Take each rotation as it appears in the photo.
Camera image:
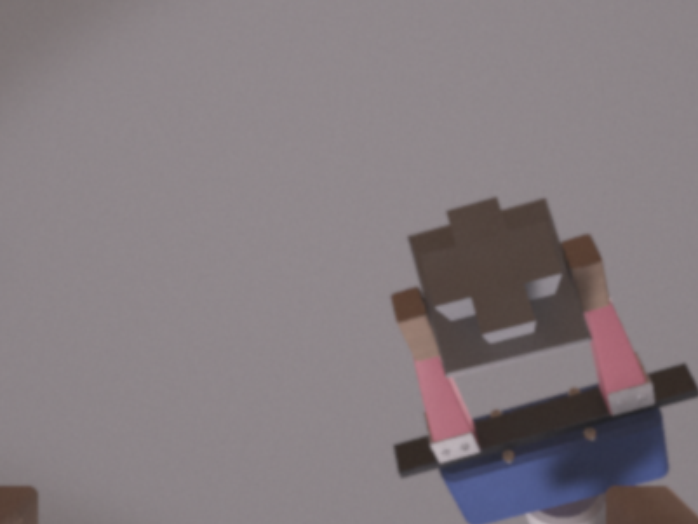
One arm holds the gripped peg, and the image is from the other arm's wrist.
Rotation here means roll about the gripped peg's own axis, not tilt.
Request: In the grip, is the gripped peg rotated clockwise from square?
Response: yes
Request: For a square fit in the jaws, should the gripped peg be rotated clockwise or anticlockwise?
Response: anticlockwise
